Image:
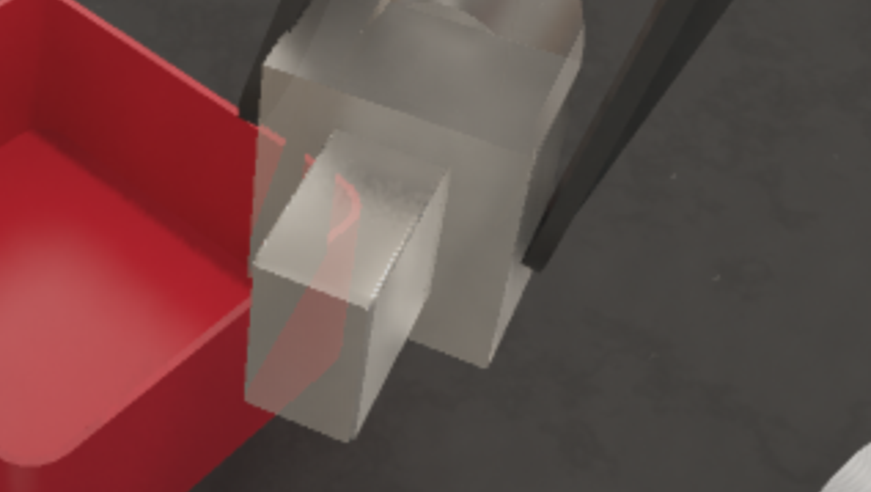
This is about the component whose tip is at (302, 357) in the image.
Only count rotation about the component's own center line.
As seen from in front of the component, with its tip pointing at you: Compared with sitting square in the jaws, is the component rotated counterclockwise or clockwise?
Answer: Counterclockwise

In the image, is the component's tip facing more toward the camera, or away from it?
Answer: Toward
